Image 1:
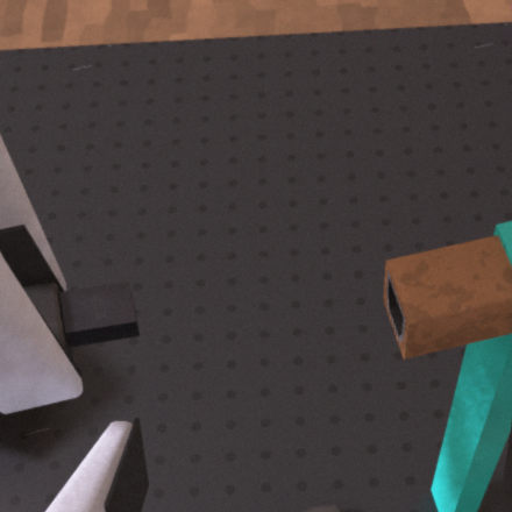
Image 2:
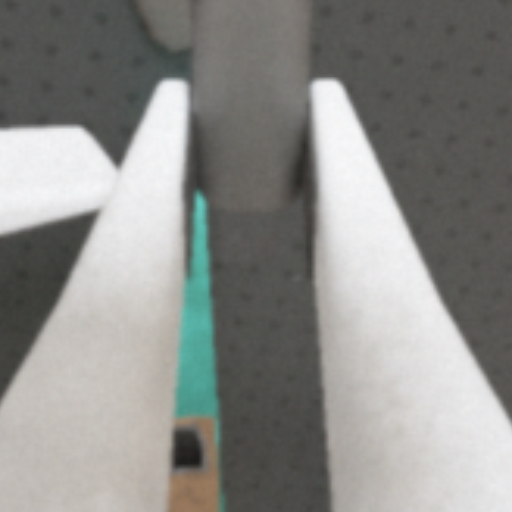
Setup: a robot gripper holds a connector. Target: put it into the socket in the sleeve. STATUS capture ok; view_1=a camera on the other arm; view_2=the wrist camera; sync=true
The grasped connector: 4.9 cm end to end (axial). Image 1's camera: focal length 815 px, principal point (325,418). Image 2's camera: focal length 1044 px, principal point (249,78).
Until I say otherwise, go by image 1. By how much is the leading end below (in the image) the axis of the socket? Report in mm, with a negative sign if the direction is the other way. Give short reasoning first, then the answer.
Leading end at (135,312), socket at (395,310)
Gap along the axis ≈ 43.6 mm
Pushed straight in, it lands at (376,257)
Its miss has a component of 56.0 px up in the image
Scale that way ≈ 5.76 px/mm
Offset = 56.0 / 5.76 = 9.7 mm
=> -9.7

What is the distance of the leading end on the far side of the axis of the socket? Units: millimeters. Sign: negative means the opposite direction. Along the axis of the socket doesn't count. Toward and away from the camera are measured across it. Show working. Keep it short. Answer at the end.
Image 1: leading end at (135,312), socket at (395,310)
Image 2: leading end at (248,244), socket at (176,449)
Let g be the gap along the axis, d the offset away from image 1's camera, and s the offset downward in image 1
s ≈ -9.7 mm
In image 1 it looks 44.1 mm out along the axis: 0.98 g + 0.19 d + 0.01 s = 44.1
In image 2 it looks 12.1 mm across the axis (right is positive): 0.58 d - 0.81 s = 12.1
Solving: g = 43.7 mm, d = 7.3 mm
=> 7.3

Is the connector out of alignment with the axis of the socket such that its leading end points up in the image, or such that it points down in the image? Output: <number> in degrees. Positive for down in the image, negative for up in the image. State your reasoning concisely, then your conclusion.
Leading end at (135,312)
10 mm back along its center line: (76,321)
If it were straight, that would be at (78,325)
The difference has a component of 3.7 px up in the image
At about 5.88 px/mm, that's 3.7 / 5.88 = 0.6 mm
Its back end leans asin(0.6 / 10) = 3° that way, so its leading end points down in the image
=> 3

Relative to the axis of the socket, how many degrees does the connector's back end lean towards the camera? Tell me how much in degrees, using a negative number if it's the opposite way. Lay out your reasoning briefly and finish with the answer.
If it were straight, the connector would be seen about 96° from end-on
It's seen about 91° from end-on
Its back end leans 96 - 91 = 5° towards the camera, so its leading end points away from the camera
=> 5

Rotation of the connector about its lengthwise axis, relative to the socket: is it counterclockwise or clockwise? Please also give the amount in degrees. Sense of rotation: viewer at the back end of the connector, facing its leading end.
4 degrees clockwise
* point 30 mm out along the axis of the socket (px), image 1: (224,350)
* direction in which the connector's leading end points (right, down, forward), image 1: [0.97, -0.18, 0.19]
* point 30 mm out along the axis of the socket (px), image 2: (168,319)
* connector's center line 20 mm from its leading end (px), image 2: (249,142)
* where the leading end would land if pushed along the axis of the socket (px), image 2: (248,441)

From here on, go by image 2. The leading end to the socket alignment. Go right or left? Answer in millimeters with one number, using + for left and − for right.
12.1

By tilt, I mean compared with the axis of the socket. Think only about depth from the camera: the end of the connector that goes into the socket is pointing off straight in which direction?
Away from the camera
